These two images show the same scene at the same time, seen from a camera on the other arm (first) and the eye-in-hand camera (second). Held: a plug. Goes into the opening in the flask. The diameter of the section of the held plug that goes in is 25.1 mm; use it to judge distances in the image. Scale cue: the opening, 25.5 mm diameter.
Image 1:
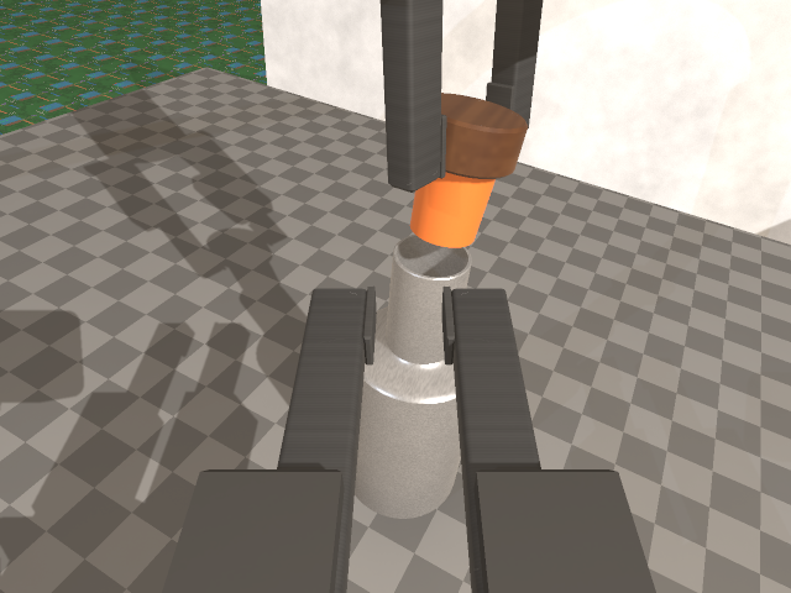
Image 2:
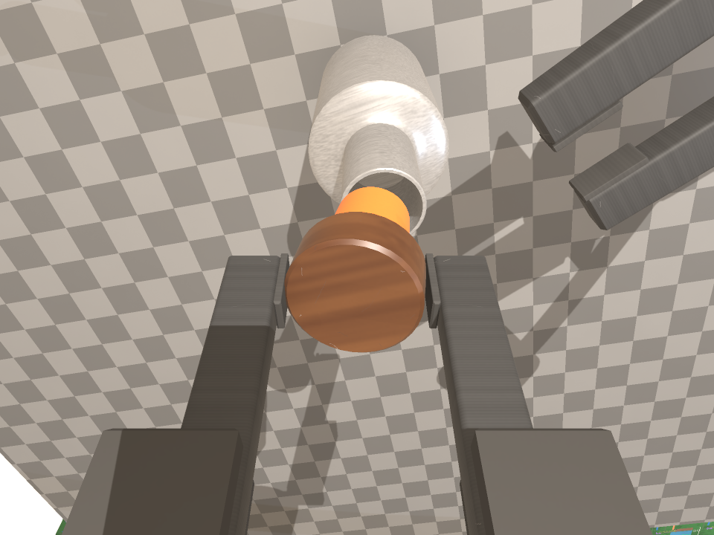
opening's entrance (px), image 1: (432, 254)
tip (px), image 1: (442, 230)
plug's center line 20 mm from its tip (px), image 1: (456, 177)
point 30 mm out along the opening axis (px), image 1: (444, 178)
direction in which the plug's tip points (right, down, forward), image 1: [-0.19, 0.81, 0.55]
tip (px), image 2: (372, 220)
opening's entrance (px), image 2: (383, 208)
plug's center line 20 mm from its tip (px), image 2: (364, 254)
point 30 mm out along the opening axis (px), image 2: (388, 259)
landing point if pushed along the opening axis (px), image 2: (372, 208)
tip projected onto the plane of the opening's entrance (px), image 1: (439, 250)

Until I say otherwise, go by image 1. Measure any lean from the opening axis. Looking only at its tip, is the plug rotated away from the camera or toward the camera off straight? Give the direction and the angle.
Toward the camera, 7°

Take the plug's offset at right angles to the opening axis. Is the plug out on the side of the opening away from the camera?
Yes

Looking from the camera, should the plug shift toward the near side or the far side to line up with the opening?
Near side

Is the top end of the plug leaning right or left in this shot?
Right.

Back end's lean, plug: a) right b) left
a

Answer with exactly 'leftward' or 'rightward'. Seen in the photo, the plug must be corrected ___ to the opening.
leftward

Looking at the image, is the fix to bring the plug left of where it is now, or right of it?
The fix is to bring it left.
